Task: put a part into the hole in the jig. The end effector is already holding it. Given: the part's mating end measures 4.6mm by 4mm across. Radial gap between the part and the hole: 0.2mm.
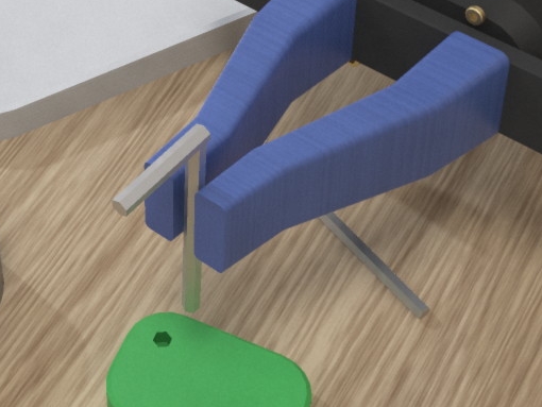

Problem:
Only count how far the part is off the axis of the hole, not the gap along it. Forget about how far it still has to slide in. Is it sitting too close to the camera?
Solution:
Yes
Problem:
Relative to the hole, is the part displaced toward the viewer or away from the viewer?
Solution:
Toward the viewer
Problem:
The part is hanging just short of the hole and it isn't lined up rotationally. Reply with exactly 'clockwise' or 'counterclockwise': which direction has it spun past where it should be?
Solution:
clockwise
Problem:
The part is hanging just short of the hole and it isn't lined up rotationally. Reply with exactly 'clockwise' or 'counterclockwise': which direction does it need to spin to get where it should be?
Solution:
counterclockwise
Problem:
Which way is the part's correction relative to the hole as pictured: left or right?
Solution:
Left
